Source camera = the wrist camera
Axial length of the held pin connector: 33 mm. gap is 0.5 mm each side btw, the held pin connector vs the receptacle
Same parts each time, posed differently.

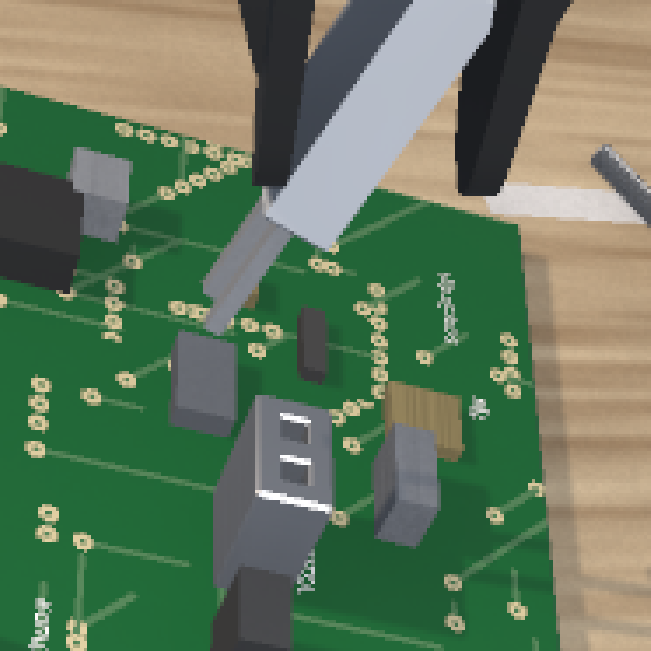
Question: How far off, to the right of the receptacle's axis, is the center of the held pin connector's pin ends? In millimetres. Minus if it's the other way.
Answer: -11.8
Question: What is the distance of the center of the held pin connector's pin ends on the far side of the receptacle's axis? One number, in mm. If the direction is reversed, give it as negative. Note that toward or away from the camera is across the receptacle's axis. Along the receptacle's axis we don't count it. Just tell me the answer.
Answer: +0.8
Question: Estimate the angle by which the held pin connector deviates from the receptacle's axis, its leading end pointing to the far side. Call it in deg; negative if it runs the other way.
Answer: -11
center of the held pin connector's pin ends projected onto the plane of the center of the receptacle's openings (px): (180, 388)

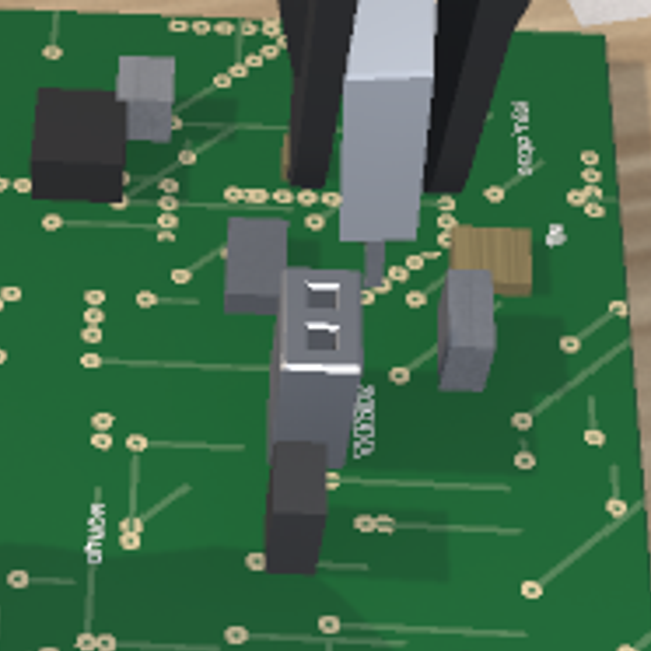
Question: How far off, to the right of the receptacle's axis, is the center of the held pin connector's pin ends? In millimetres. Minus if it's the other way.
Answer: +3.5
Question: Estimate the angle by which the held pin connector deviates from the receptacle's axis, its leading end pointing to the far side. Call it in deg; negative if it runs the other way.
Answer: +21
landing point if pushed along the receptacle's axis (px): (361, 318)

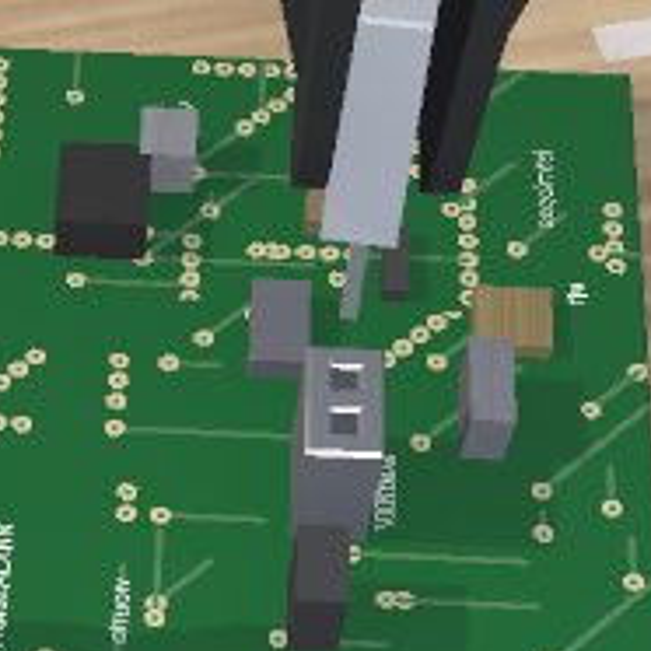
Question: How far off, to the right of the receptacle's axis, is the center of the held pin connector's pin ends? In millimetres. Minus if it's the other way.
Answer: -1.3
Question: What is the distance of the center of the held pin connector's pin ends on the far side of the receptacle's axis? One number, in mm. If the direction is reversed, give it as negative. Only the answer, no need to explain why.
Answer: +2.7
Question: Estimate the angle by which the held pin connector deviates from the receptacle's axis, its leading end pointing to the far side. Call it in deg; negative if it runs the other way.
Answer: +5
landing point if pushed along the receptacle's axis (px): (336, 374)
